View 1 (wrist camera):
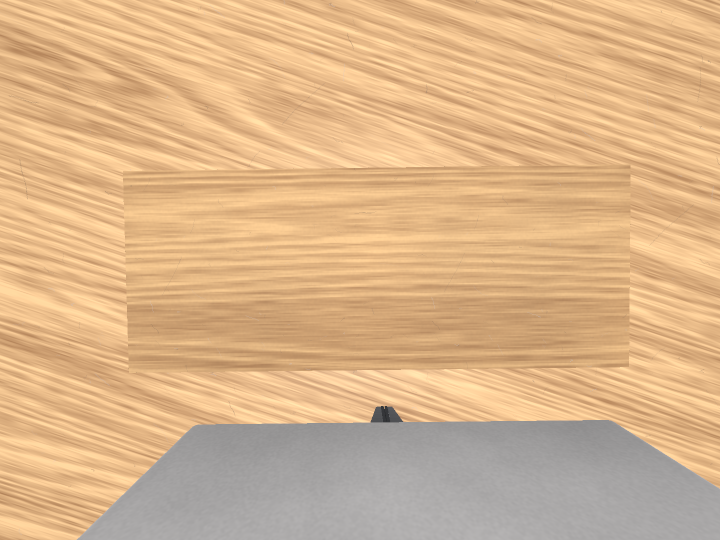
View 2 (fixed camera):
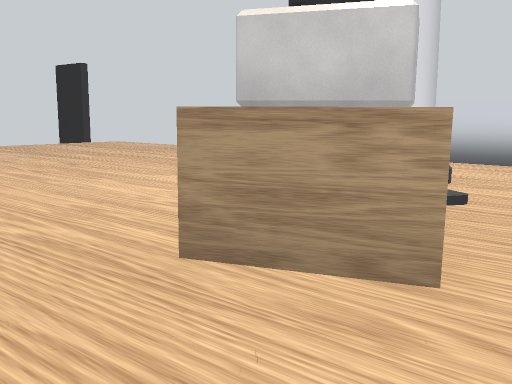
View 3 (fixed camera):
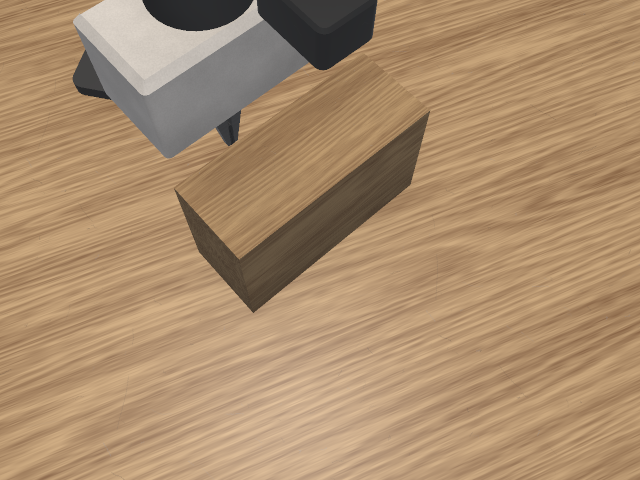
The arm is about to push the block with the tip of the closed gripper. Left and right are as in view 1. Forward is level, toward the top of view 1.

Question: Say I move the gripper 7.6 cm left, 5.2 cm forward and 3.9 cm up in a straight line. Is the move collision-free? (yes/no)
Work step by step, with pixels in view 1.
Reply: Path of the gripper's tip: (384, 410) to (171, 311)
Height above the table: 1.5 cm to 5.4 cm
After 7.0 cm, a finger hits the block at (145, 371).
Answer: no
